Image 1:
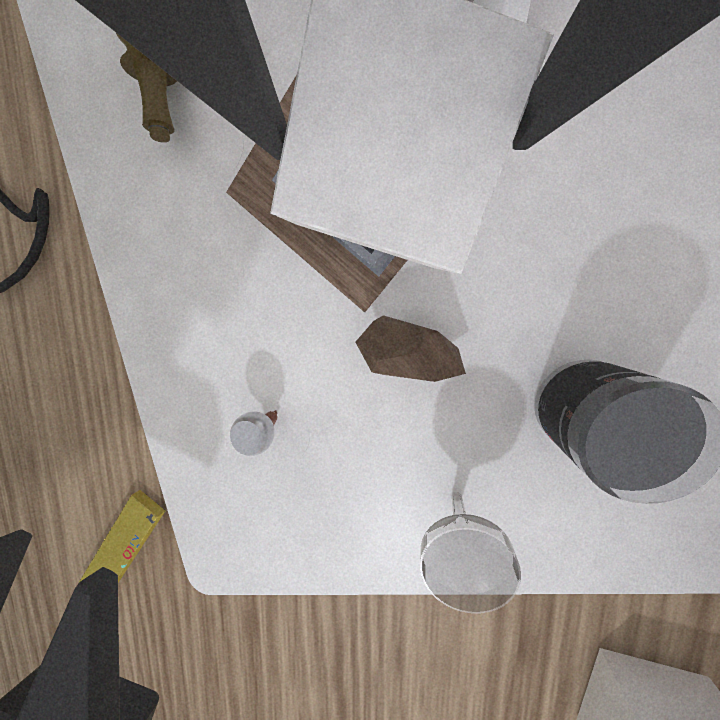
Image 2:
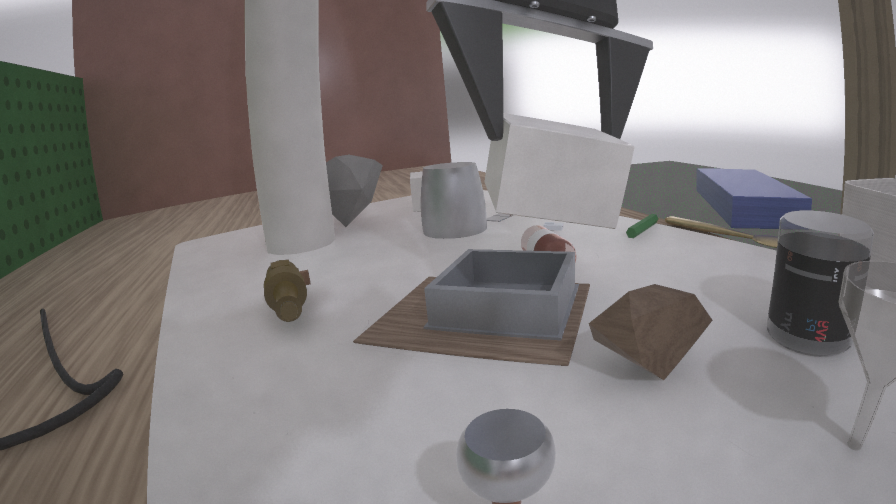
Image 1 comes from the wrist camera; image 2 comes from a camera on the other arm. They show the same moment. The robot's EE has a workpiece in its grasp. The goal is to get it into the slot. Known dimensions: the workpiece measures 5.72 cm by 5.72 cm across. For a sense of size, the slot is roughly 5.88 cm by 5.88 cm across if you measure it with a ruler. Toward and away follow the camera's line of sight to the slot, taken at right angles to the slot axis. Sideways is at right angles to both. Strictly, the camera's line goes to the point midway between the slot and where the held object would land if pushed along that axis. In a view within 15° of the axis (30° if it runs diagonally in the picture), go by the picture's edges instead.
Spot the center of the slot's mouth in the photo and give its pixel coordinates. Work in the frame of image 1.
(364, 162)
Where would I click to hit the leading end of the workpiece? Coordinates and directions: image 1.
(389, 167)
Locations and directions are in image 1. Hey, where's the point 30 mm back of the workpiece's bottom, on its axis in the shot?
(397, 142)
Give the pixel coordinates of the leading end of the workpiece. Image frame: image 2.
(544, 203)
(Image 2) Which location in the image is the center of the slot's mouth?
(506, 268)
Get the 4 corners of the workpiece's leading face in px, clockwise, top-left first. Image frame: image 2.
(485, 183), (581, 196), (614, 228), (496, 213)
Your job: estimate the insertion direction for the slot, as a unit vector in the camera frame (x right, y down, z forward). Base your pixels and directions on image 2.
[0.09, 0.96, 0.28]
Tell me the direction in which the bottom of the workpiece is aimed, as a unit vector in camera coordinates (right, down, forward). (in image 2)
[-0.13, 0.92, 0.37]
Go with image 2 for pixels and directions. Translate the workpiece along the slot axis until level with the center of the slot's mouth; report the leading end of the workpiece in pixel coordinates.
(547, 271)
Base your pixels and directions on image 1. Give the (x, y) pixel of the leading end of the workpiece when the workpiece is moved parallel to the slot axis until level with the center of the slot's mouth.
(397, 198)
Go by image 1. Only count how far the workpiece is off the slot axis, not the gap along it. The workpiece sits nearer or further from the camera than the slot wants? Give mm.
Nearer, 21.4 mm.
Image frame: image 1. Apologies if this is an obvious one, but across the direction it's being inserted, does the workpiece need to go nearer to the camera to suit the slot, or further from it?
further
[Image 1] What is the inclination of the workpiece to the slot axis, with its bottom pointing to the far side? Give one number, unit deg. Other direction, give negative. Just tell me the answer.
12
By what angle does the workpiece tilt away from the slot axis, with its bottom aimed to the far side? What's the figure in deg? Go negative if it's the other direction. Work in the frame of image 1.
12
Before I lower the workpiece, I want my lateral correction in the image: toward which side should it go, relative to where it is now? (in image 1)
The left.
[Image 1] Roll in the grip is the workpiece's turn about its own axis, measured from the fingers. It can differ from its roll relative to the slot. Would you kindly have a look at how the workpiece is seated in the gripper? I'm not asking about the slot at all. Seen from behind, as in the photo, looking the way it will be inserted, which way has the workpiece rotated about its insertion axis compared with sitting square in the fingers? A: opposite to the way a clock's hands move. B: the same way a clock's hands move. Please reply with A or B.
B
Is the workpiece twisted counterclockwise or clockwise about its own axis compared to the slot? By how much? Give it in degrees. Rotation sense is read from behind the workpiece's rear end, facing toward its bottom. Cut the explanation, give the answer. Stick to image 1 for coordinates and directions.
counterclockwise, 22°
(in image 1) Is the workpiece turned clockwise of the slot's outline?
No.
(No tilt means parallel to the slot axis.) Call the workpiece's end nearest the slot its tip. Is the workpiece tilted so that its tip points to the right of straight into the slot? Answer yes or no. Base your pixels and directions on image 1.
no
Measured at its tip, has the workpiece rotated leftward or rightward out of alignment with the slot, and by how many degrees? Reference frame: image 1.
Leftward, 6°
